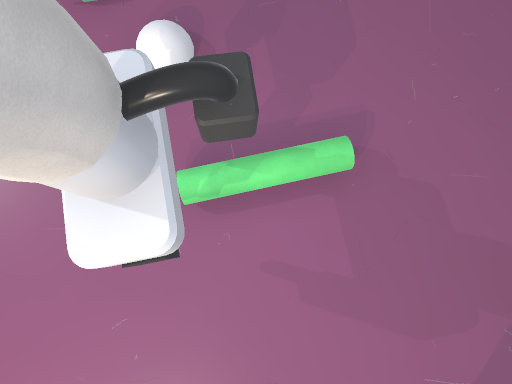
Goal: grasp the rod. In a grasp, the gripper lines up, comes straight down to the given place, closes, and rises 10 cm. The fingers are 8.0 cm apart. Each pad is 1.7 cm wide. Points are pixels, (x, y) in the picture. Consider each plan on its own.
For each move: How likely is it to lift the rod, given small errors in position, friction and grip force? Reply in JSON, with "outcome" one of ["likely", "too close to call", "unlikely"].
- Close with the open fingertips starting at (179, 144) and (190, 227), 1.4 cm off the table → {"outcome": "likely"}
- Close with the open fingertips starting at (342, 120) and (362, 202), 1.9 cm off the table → {"outcome": "too close to call"}
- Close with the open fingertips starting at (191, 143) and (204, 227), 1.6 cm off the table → {"outcome": "likely"}
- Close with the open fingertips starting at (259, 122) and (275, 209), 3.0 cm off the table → {"outcome": "unlikely"}
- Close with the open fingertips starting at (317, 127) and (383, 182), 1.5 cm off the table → {"outcome": "unlikely"}
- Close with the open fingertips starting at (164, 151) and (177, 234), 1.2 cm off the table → {"outcome": "unlikely"}
